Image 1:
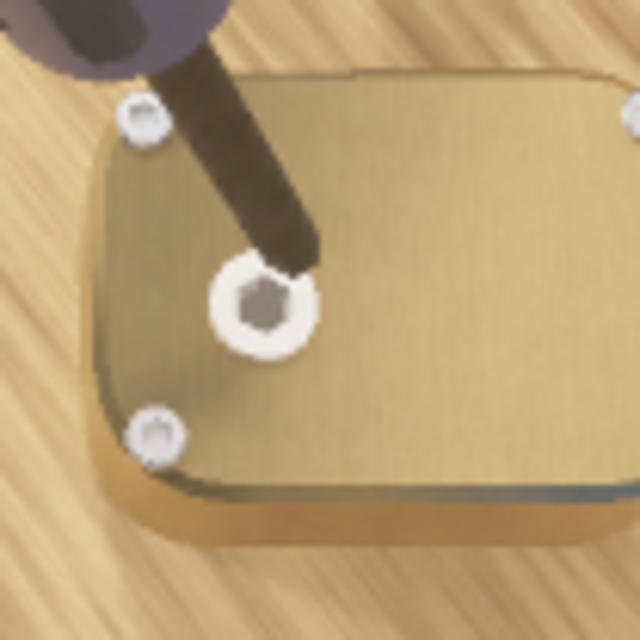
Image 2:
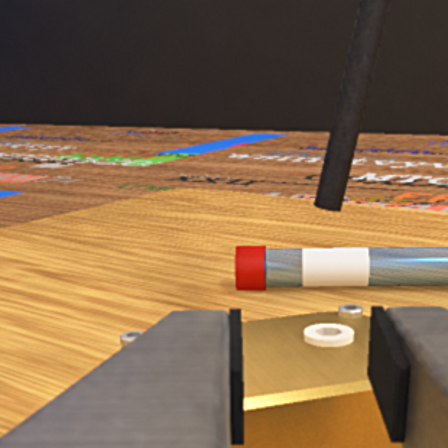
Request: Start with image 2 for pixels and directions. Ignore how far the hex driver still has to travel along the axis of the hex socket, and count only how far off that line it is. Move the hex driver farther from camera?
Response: No
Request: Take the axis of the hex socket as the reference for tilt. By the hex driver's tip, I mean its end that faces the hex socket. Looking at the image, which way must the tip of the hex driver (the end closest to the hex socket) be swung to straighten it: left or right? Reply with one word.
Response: right
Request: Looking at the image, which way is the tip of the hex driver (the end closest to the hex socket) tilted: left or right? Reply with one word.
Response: left
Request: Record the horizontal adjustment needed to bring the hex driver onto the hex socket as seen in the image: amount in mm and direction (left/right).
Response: 1 mm right
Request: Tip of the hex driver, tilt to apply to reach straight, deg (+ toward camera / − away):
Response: -6.6°
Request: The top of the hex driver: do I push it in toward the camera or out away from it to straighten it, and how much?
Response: In toward the camera, 6.6 degrees
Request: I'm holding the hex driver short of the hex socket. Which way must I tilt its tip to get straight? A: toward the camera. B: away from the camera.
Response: B
